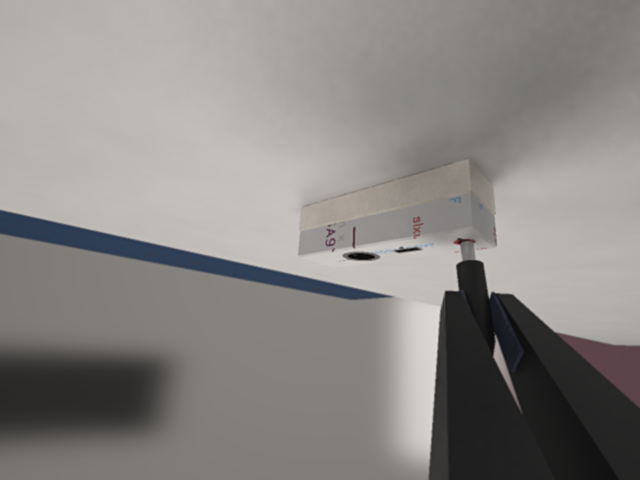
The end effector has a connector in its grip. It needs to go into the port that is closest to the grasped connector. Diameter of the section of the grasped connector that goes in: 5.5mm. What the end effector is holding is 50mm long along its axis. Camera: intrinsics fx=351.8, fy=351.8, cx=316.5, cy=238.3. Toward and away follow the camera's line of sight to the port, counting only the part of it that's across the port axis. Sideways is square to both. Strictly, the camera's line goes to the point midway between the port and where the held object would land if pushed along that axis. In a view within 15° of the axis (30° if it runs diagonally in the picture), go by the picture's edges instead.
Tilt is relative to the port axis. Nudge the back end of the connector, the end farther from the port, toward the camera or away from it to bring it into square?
Away from it
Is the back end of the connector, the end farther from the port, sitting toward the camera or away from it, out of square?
Toward the camera
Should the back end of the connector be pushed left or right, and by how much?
Left, 3°
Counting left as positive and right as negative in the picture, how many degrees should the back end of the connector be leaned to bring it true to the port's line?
3°
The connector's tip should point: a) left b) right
b
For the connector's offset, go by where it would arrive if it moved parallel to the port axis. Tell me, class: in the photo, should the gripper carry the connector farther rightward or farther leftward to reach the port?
It should carry it farther leftward.
